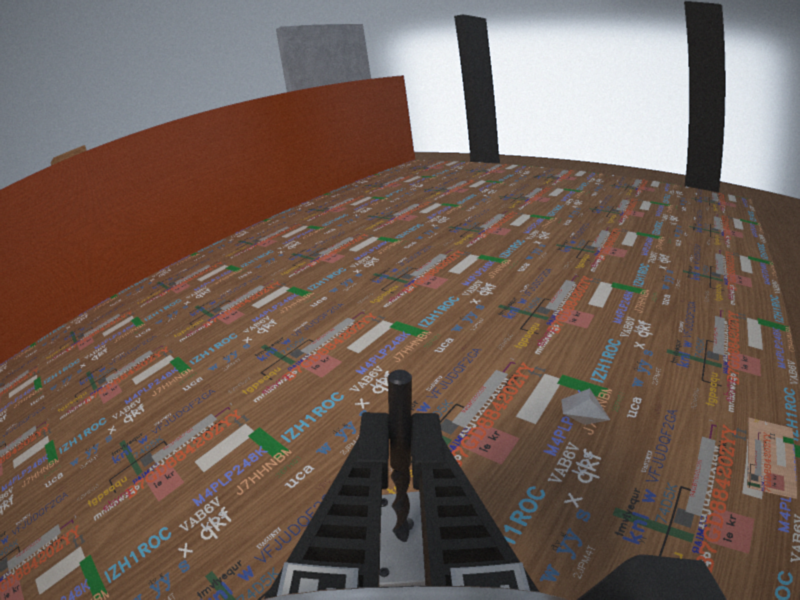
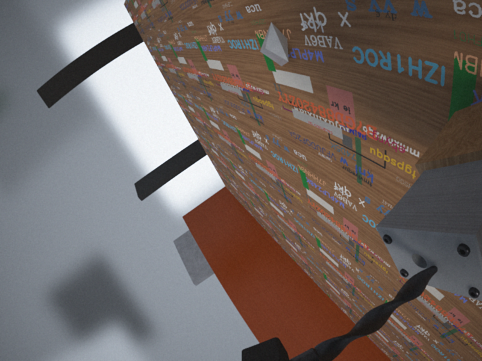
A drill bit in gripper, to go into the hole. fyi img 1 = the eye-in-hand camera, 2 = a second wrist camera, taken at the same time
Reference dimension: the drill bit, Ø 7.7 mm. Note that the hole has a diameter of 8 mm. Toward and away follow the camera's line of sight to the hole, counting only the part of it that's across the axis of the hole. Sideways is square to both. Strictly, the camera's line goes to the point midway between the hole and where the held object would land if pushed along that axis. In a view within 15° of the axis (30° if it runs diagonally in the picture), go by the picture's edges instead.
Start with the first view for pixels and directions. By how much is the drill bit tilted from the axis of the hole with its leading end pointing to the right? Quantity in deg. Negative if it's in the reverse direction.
-8
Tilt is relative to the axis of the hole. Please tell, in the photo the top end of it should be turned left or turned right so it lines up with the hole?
left
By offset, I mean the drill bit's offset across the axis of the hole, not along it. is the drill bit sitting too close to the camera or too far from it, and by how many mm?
too close to the camera, 7 mm
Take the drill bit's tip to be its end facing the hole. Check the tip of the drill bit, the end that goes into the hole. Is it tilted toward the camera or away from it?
Toward the camera
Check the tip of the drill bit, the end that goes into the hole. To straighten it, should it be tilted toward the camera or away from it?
Away from it
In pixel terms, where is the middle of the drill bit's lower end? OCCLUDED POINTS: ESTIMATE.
(400, 536)
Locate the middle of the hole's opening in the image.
(405, 524)
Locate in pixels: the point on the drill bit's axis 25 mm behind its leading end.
(400, 505)
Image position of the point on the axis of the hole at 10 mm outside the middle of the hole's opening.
(402, 513)
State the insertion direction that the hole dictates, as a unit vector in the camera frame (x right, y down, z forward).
[0.13, 0.86, 0.49]
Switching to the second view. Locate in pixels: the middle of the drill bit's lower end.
(432, 270)
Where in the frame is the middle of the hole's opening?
(419, 261)
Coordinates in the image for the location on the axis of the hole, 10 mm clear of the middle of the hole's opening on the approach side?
(404, 279)
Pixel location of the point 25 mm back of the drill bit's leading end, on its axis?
(383, 312)
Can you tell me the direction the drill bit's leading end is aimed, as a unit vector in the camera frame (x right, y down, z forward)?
[0.88, -0.47, 0.09]
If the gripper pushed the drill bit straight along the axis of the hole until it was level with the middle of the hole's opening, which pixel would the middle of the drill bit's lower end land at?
(434, 268)
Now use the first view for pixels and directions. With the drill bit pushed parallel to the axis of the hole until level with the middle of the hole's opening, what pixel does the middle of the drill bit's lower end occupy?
(401, 537)
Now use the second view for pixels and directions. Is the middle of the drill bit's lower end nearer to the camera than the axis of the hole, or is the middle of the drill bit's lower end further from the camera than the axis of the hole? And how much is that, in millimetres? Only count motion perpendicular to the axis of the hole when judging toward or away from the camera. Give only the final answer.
3 mm nearer
